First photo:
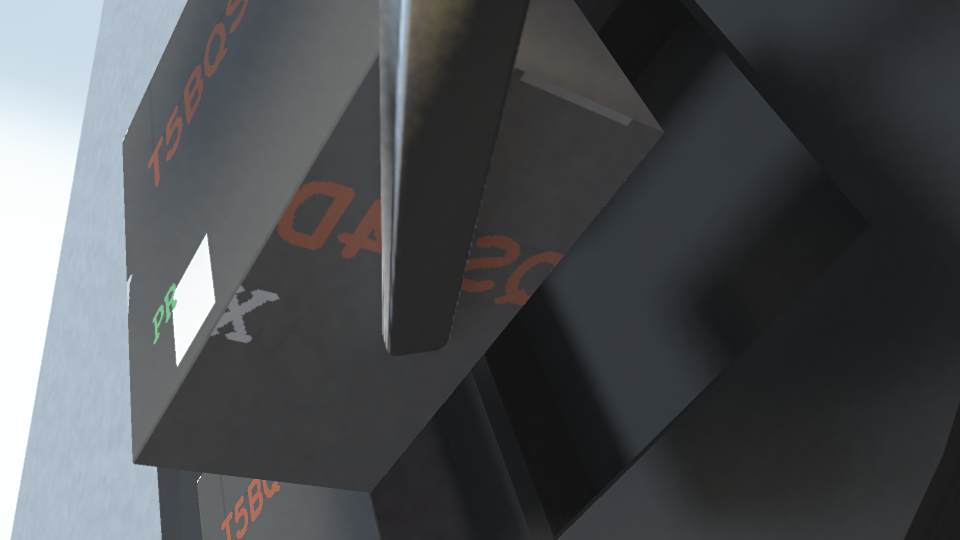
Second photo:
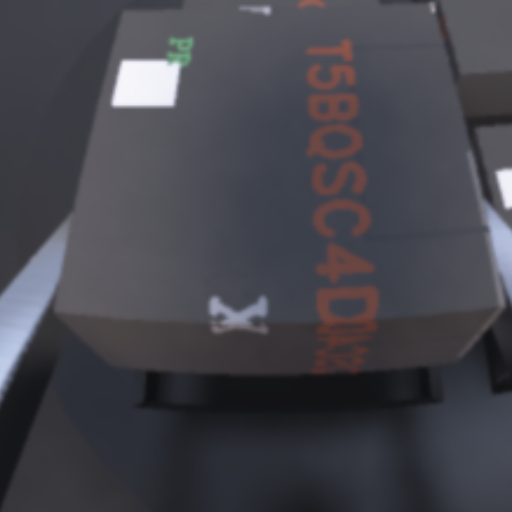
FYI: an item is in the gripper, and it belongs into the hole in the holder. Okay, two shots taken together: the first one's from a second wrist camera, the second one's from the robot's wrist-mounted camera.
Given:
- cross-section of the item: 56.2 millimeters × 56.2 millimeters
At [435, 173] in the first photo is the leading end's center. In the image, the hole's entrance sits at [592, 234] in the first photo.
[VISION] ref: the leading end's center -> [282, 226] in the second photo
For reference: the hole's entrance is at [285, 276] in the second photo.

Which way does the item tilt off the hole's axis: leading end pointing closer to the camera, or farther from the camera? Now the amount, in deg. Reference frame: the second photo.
farther, 0.1°
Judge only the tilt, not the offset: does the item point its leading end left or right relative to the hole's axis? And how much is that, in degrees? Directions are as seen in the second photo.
left, 0.6°
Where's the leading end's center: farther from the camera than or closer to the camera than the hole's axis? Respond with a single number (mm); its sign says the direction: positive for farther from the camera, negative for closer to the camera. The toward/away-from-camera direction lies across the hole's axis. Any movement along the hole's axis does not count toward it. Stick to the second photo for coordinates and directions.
-1.2
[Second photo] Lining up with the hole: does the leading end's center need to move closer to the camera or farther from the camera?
farther
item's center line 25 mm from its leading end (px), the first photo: [248, 109]
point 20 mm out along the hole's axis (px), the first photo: [478, 197]
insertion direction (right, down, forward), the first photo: [0.81, 0.22, 0.55]
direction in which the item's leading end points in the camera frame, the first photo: [0.81, 0.23, 0.54]
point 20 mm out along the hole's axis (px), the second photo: [281, 238]
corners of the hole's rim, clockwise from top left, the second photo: [167, 167], [402, 161], [433, 394], [141, 399]
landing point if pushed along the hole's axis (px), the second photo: [287, 280]
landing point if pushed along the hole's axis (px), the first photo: [596, 227]
